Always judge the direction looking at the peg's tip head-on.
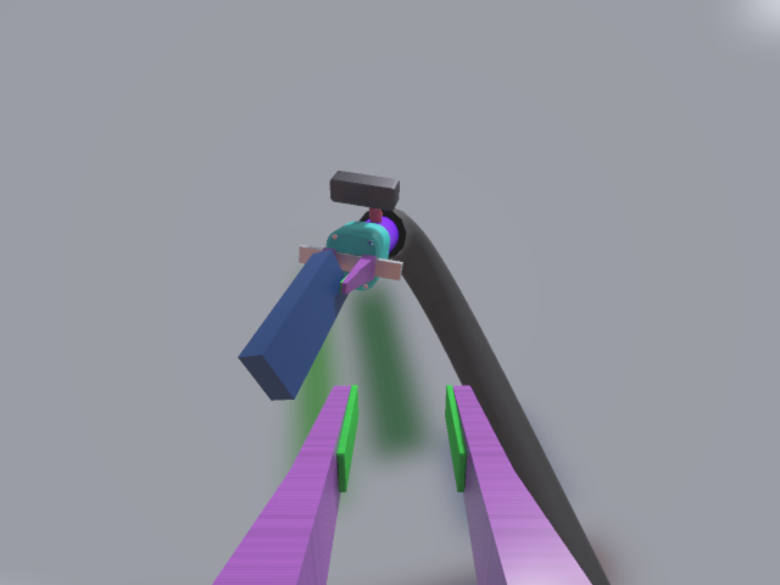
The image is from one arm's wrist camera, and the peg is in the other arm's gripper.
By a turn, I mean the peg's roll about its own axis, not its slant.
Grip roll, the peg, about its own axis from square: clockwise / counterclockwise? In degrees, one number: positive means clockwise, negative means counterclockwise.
-23
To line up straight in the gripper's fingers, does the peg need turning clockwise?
yes
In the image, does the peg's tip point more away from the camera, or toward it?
toward
